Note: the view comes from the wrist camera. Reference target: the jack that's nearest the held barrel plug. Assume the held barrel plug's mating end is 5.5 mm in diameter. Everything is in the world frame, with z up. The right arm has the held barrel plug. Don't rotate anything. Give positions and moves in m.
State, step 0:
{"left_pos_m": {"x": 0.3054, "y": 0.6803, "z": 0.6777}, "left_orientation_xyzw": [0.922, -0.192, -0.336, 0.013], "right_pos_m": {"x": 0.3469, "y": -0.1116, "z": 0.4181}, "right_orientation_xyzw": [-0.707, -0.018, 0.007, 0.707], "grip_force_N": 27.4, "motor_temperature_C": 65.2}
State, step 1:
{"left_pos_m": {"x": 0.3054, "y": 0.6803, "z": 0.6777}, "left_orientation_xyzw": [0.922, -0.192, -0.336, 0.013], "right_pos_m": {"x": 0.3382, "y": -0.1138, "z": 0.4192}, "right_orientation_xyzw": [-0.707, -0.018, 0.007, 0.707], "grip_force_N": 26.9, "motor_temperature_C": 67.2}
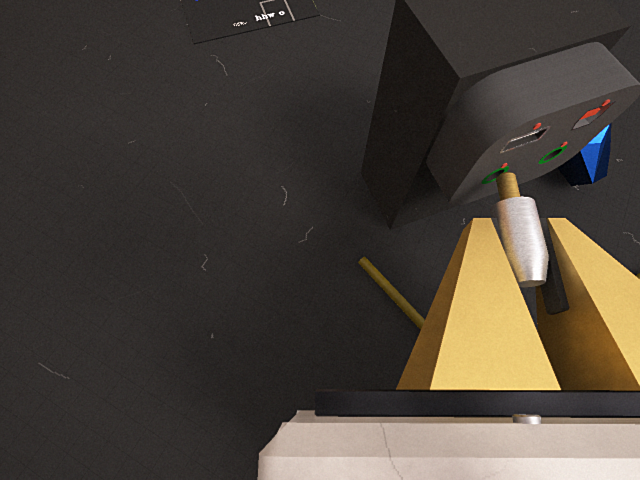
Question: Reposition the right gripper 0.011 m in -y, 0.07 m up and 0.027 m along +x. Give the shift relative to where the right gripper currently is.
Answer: {"x": 0.0270, "y": -0.0110, "z": 0.0700}
